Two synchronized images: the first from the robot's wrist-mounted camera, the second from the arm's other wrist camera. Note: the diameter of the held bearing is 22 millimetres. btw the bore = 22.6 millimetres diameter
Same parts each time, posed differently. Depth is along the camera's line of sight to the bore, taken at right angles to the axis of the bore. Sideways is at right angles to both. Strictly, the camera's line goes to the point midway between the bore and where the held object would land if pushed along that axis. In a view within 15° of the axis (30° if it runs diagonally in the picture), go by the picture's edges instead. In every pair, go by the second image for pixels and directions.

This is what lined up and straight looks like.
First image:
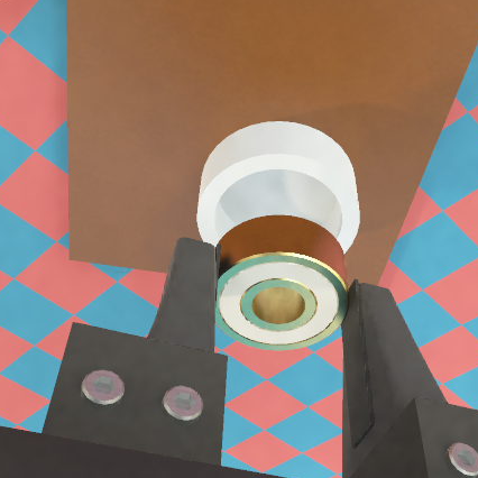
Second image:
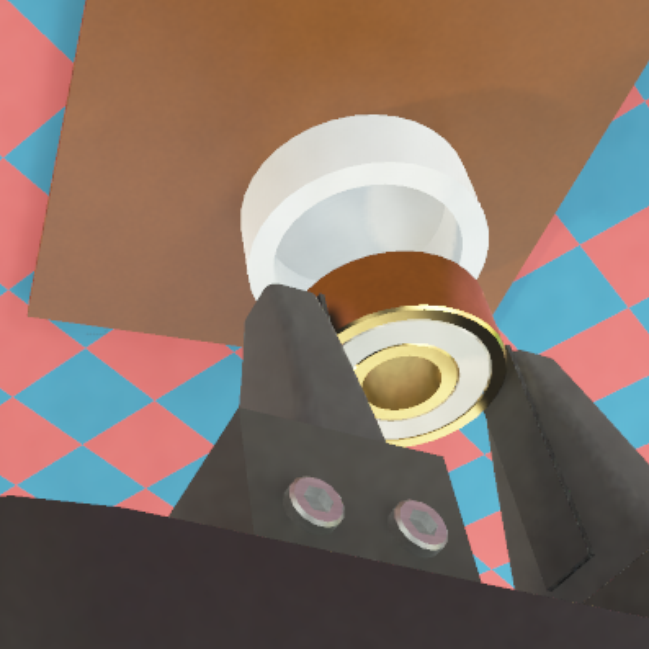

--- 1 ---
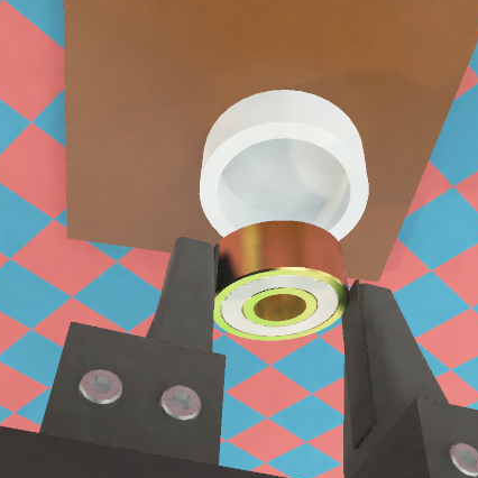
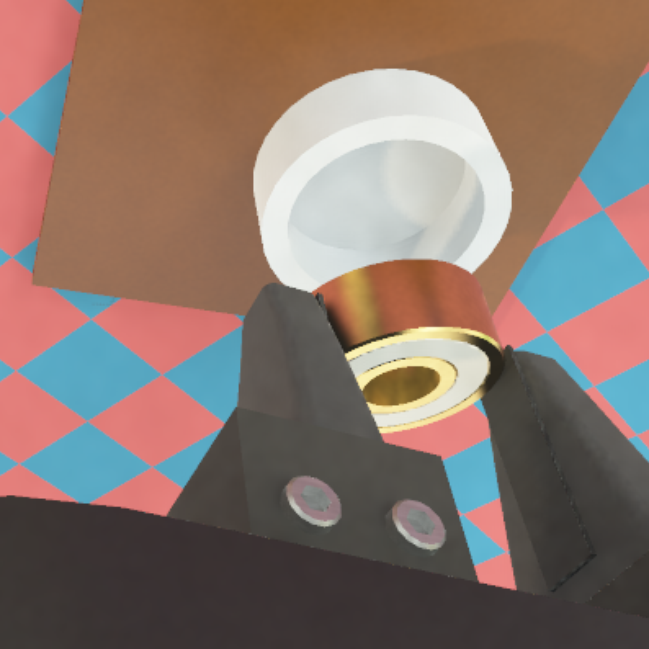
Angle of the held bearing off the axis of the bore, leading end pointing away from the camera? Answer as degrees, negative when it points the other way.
-14
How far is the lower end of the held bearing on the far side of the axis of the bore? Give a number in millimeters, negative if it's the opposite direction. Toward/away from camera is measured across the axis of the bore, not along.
+4.3
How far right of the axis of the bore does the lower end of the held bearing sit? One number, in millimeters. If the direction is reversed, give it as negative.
-3.4
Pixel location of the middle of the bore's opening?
(385, 222)
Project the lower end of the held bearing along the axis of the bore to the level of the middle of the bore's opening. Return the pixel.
(364, 257)
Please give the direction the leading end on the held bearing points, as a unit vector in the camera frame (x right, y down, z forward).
[-0.09, -0.83, 0.55]

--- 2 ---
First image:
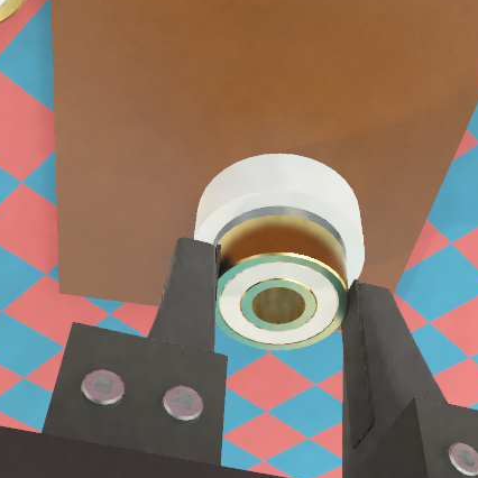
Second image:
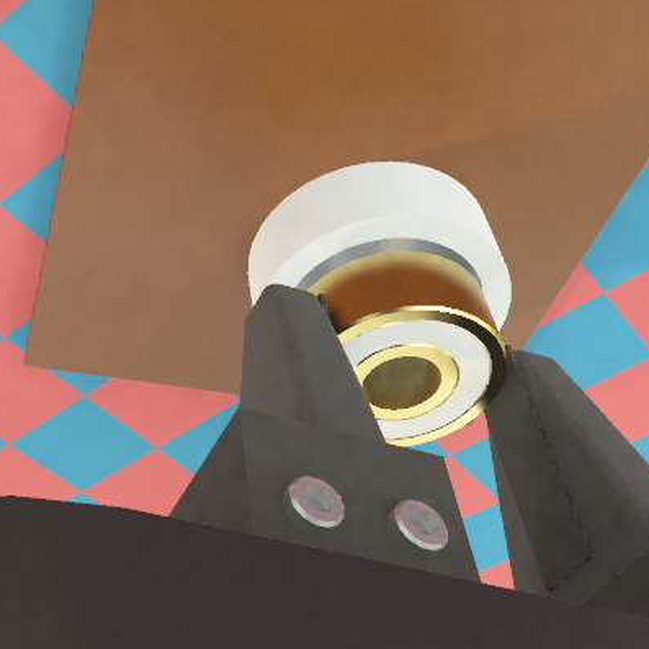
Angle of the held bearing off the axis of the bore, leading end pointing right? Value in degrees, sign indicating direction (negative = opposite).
0
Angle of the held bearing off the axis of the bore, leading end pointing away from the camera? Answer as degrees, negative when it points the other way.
0
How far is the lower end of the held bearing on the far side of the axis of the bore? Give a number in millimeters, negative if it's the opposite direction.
-0.2
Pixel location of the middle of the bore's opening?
(381, 315)
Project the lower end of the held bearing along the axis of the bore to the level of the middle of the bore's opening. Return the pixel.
(381, 314)
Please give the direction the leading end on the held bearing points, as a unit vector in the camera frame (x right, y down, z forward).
[-0.01, -0.69, 0.72]

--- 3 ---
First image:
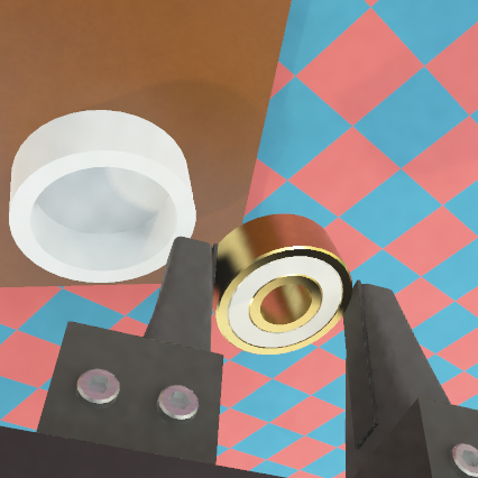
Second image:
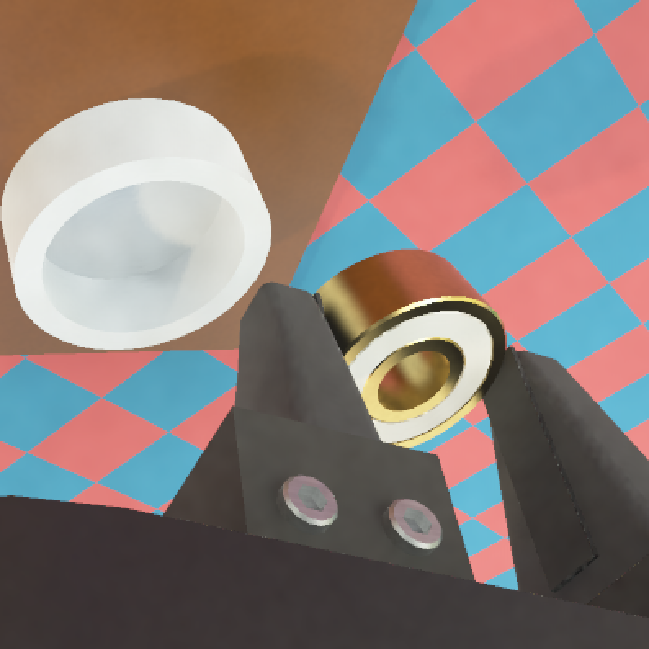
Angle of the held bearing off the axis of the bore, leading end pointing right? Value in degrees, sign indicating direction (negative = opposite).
-7
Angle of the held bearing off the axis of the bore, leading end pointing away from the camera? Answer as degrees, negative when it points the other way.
+6
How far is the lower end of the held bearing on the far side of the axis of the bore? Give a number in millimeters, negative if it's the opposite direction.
+16.5
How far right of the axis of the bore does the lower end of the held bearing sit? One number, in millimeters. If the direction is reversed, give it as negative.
+20.3
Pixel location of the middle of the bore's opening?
(144, 262)
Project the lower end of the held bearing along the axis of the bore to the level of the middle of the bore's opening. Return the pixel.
(349, 279)
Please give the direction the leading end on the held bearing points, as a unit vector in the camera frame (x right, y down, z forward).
[-0.28, -0.62, 0.74]
